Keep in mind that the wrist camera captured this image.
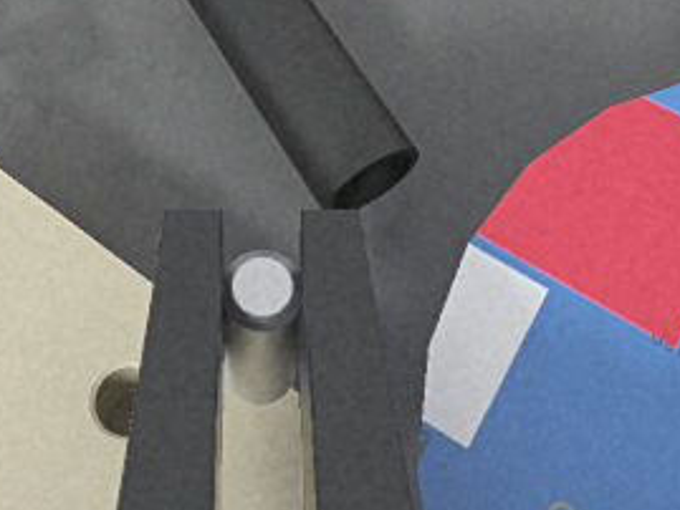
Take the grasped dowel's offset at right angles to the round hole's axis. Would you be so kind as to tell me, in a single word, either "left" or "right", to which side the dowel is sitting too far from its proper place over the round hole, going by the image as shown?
right
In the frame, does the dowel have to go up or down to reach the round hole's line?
It has to go down in the frame.
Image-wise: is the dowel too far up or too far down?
Too far up
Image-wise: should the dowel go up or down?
Down
